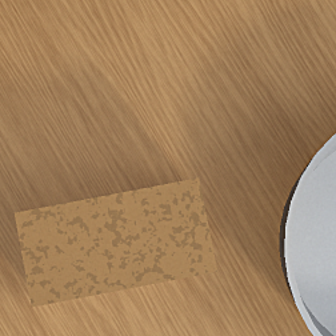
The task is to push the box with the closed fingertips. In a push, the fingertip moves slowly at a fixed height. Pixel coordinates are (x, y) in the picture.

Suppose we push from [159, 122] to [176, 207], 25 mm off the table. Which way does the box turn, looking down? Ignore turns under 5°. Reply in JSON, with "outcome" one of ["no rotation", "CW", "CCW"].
{"outcome": "CW"}
